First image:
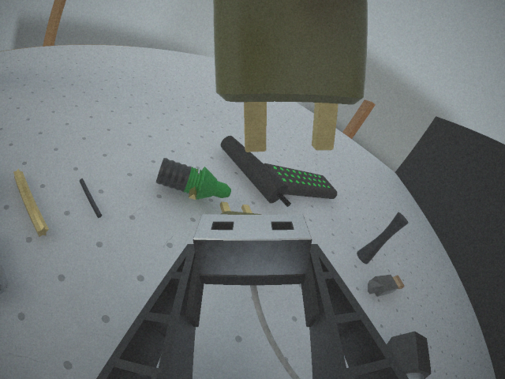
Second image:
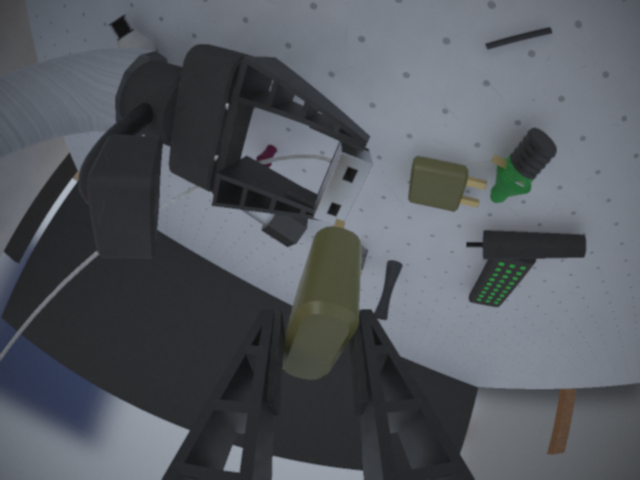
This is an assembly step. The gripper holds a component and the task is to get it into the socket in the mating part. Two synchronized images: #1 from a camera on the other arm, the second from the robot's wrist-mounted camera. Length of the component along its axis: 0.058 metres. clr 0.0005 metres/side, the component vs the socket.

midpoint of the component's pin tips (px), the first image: x=289, y=149
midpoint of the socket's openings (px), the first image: x=252, y=225
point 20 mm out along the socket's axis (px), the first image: x=252, y=174
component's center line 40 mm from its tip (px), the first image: x=293, y=19
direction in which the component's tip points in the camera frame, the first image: [0.01, 0.87, 0.50]
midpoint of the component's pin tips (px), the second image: x=331, y=244
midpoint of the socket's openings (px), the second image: x=341, y=192
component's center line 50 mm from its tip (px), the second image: x=316, y=333
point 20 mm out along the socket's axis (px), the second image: x=342, y=213
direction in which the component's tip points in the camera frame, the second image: [0.13, -0.58, 0.81]
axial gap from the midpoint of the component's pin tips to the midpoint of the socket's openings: 28.9 mm
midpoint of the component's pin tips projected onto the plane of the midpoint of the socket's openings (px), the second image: x=332, y=210
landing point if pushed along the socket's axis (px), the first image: x=284, y=226
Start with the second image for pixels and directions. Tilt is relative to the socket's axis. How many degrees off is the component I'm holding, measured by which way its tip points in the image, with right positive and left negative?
5°
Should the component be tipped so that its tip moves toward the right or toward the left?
Its tip should move toward the left.
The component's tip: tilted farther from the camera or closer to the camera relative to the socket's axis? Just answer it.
farther
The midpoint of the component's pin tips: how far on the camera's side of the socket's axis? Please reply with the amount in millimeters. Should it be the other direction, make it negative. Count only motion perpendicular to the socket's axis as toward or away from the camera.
-10.8
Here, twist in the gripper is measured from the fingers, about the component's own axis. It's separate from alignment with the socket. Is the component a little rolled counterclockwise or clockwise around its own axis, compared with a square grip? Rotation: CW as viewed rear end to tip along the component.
clockwise
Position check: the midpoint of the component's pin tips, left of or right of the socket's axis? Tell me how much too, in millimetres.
left, 4.9 mm
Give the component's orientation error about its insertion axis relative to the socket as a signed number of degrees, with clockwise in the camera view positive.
-5°
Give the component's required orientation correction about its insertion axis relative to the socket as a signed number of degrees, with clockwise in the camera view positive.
5°
